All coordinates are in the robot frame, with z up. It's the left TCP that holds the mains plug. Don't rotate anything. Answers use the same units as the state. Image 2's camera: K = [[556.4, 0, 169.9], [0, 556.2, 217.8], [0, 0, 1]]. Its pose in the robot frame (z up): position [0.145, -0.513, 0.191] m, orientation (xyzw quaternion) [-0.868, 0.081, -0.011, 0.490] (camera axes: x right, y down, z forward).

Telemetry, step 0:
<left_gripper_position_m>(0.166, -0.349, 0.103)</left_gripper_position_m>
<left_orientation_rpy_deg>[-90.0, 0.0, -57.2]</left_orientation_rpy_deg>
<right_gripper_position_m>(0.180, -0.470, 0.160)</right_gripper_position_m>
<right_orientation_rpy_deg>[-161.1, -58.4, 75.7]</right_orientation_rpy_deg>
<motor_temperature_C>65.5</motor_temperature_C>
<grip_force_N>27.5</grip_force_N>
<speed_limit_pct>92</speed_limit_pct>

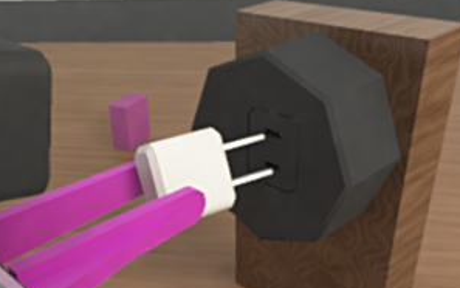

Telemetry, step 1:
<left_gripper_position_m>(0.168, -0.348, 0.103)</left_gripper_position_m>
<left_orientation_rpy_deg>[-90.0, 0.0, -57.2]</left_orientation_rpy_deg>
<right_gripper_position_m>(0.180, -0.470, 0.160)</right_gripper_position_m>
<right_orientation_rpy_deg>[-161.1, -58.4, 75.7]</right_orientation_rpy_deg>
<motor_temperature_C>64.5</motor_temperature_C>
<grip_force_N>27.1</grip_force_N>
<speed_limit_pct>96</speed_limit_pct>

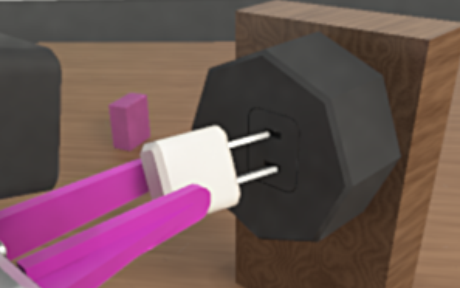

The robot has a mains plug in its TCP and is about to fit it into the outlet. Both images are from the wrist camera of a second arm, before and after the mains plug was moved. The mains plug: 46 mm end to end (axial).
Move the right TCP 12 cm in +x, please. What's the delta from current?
(0.120, 0.000, 0.000)
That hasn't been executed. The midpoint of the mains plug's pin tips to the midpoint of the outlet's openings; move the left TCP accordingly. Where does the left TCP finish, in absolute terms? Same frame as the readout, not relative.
(0.170, -0.347, 0.103)
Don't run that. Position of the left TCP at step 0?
(0.166, -0.349, 0.103)
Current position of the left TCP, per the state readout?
(0.168, -0.348, 0.103)
